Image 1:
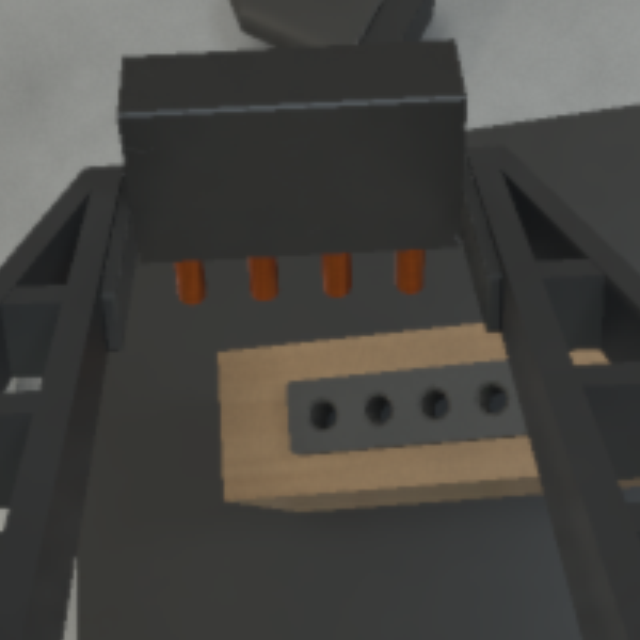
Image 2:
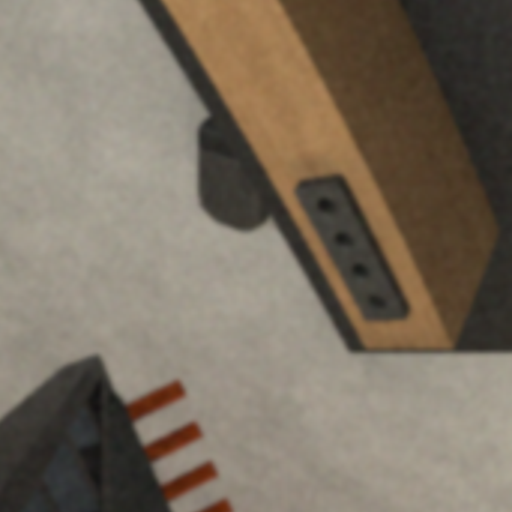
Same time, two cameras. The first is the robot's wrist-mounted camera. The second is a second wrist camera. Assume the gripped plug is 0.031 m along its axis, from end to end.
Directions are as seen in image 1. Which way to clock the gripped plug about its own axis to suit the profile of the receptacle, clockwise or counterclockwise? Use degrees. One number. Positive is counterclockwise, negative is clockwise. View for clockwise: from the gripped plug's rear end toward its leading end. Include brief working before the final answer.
Across its leading end, its midline runs from (180, 294) to (422, 282)
Matched to the receptacle, that would run from (180, 288) to (422, 288)
So it's rolled about 4° counterclockwise
Final answer: -4
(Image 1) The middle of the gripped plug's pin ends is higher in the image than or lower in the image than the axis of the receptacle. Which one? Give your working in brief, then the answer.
Leading end at (301, 288), receptacle at (405, 406)
Gap along the axis ≈ 46.9 mm
Pushed straight in, it lands at (396, 350)
Its miss has a component of 56.6 px up in the image
Scale that way ≈ 7.28 px/mm
Offset = 56.6 / 7.28 = 7.8 mm
Final answer: Higher
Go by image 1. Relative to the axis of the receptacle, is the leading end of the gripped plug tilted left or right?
Left
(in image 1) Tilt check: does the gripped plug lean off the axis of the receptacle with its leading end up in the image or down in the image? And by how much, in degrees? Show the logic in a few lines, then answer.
Leading end at (301, 288)
30 mm back along its center line: (290, 82)
If it were straight, that would be at (206, 227)
The difference has a component of 152.3 px up in the image
At about 10.22 px/mm, that's 152.3 / 10.22 = 14.9 mm
Its rear end leans asin(14.9 / 30) = 30° that way, so its leading end points down in the image
Final answer: Down, 30°
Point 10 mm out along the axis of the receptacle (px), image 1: (388, 398)
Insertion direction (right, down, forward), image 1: [0.31, 0.32, 0.89]
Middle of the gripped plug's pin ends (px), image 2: (206, 448)
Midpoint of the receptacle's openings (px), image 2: (352, 257)
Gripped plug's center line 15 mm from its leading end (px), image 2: (126, 489)
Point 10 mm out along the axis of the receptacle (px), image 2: (332, 292)
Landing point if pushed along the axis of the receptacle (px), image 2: (320, 262)
